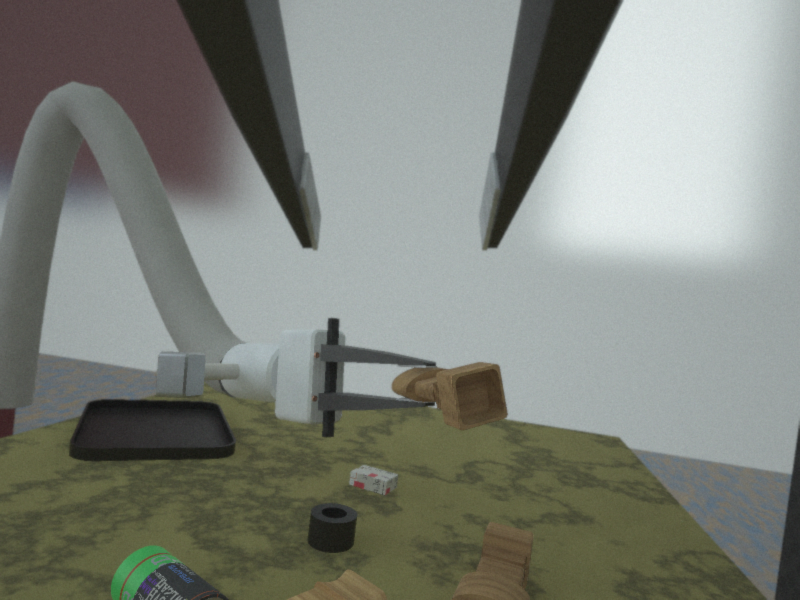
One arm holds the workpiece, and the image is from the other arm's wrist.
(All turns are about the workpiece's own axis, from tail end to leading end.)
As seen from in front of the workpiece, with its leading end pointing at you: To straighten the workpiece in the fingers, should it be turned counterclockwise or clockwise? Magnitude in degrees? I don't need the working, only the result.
clockwise, 14 degrees
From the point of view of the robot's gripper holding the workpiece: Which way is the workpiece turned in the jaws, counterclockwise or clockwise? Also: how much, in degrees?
clockwise, 14 degrees
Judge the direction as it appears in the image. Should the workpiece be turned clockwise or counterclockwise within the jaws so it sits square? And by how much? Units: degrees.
clockwise, 14 degrees
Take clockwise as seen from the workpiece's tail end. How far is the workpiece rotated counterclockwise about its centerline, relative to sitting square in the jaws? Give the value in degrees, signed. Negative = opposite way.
-14
